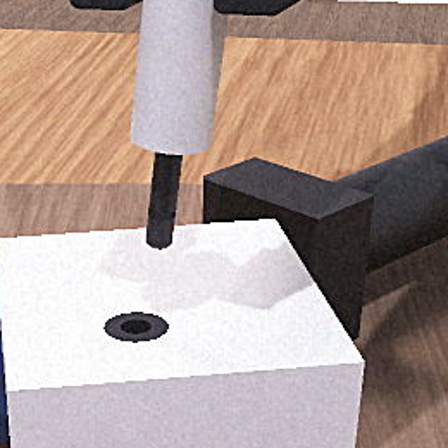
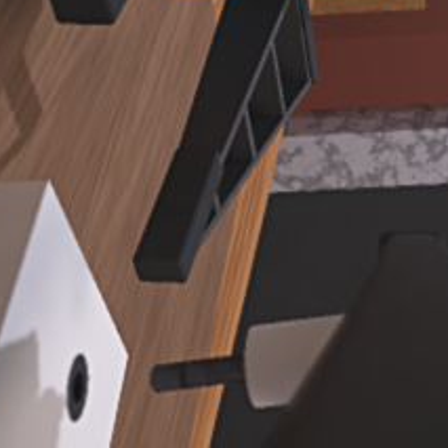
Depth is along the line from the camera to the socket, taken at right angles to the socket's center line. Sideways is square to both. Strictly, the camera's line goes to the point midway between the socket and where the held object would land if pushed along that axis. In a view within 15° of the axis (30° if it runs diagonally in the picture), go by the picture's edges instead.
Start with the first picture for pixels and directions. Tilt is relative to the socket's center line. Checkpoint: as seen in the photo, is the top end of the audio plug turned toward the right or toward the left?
right
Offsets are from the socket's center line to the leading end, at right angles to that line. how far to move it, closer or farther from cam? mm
closer, 1.5 mm
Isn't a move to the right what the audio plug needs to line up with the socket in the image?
No
